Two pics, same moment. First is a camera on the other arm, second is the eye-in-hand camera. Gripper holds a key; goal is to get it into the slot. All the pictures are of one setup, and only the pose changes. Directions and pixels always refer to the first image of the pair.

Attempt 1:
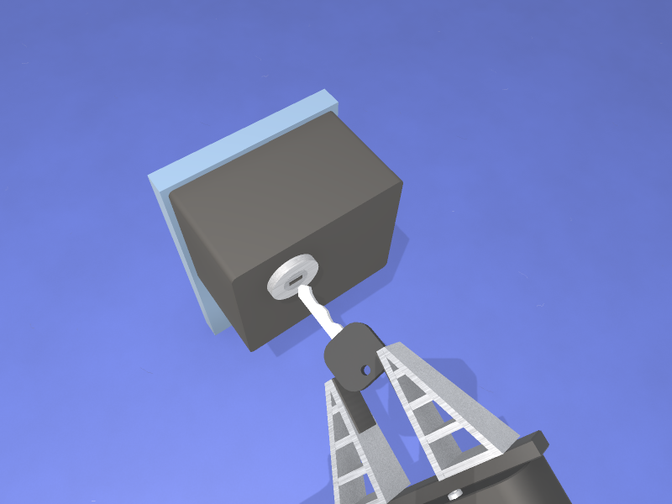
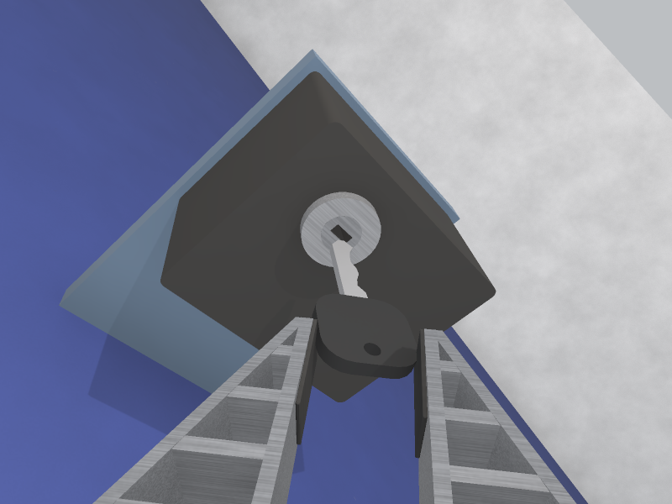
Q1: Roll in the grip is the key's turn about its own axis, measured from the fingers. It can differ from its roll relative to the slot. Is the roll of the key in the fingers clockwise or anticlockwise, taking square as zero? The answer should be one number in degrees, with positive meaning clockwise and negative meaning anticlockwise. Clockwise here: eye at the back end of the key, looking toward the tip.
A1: 15
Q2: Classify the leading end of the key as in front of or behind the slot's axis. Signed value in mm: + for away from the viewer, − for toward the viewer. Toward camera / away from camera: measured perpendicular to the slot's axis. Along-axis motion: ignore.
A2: 2
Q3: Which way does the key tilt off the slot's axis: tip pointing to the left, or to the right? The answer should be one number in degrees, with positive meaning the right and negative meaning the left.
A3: 0
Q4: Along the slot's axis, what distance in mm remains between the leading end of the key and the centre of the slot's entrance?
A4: 3 mm

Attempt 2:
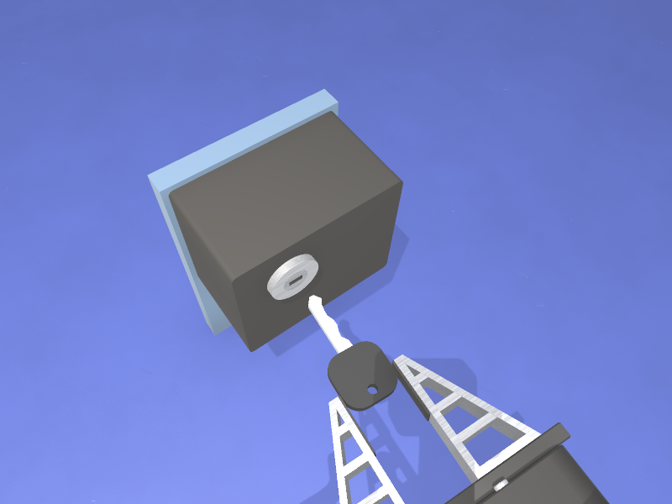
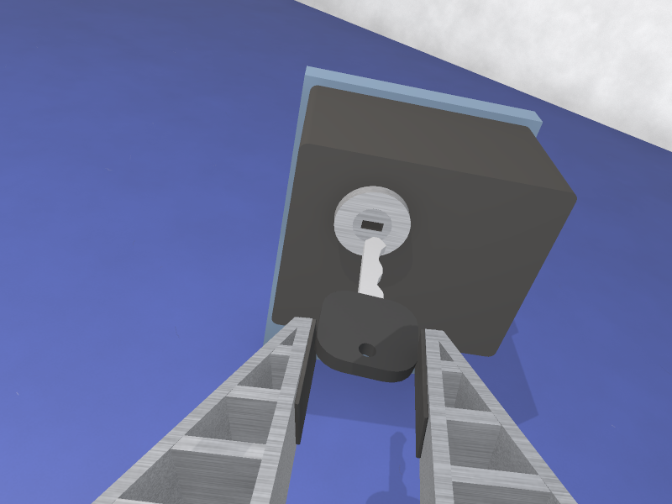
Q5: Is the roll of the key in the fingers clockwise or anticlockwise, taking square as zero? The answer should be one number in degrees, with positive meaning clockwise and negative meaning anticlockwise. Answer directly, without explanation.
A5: 10
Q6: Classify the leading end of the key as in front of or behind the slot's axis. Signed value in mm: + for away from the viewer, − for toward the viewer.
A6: -2
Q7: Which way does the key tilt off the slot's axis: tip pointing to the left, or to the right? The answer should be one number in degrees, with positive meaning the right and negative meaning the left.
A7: 5
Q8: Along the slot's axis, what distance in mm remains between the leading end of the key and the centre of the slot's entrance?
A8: 11 mm

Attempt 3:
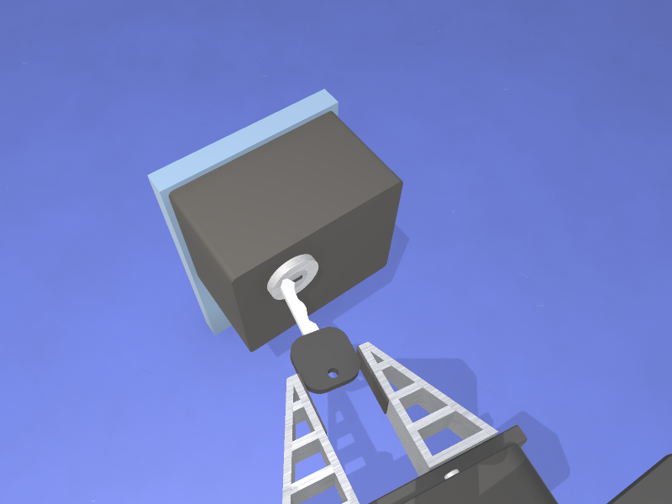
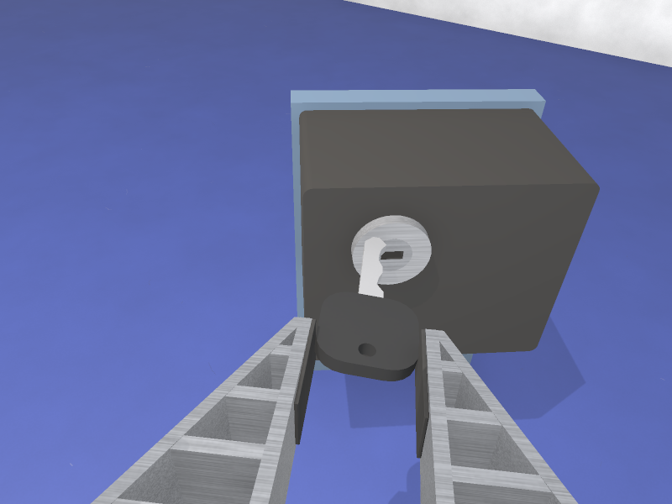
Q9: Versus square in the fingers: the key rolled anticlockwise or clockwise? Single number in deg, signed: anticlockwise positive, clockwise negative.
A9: -7
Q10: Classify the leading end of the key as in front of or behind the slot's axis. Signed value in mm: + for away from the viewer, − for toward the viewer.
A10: -7
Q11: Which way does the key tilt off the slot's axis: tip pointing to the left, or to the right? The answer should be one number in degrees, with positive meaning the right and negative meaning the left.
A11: 9
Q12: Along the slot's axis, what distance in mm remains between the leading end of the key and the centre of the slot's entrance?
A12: 0 mm

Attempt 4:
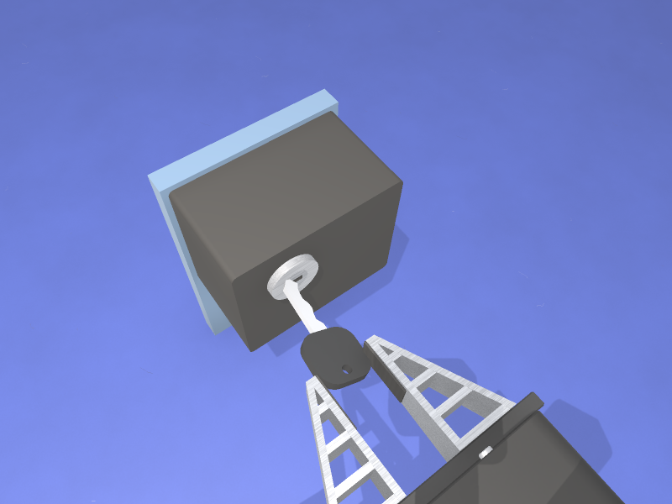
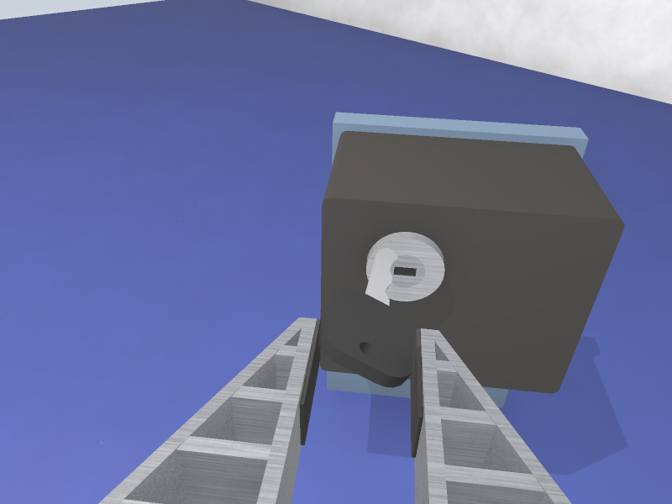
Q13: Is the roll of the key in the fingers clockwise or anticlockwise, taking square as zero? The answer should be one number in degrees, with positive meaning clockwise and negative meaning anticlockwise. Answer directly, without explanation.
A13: 23
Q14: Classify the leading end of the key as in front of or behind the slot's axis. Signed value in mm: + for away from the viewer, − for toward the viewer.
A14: -9
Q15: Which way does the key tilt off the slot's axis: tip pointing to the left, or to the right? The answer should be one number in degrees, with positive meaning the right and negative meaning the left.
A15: 4
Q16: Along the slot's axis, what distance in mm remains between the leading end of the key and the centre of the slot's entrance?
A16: 2 mm

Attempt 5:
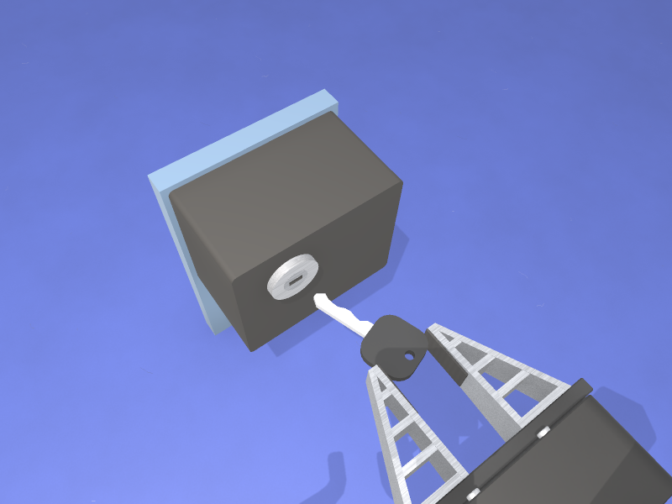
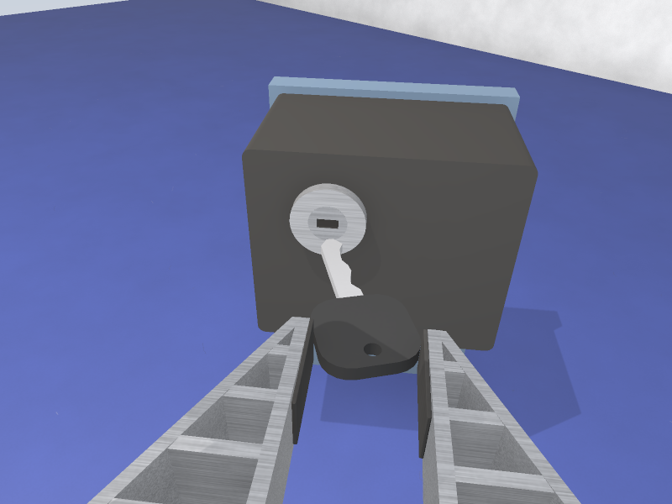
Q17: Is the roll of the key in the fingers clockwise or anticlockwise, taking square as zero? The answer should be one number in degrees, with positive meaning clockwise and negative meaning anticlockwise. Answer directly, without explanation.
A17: 0
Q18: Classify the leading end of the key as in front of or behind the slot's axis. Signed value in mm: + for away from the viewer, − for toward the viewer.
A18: 0
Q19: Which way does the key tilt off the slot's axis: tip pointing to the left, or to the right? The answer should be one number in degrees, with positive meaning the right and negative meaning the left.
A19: -18
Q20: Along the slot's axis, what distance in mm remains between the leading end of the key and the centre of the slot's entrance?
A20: 11 mm
